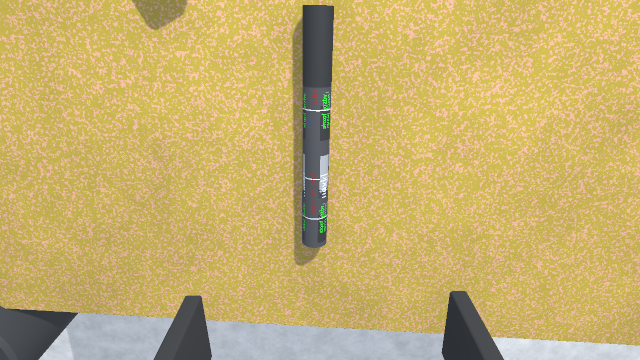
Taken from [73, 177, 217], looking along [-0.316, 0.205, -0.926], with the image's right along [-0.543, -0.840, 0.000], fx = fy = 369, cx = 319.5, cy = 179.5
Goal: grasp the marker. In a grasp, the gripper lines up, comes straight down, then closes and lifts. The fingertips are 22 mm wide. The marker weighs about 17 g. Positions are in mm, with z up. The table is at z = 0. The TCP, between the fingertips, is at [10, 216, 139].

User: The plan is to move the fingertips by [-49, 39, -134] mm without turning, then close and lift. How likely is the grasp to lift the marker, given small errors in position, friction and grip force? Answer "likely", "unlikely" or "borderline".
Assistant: borderline

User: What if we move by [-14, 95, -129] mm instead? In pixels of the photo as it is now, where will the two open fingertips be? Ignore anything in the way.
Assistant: [165, 254] and [262, 253]
